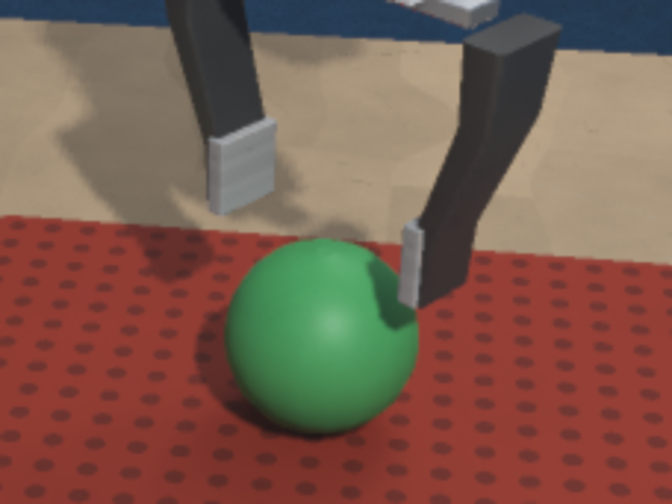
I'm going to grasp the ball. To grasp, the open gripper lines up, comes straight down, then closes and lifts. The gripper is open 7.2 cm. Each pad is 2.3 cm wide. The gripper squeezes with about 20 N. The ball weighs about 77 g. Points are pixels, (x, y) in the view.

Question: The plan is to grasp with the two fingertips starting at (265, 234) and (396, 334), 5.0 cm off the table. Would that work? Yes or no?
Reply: No
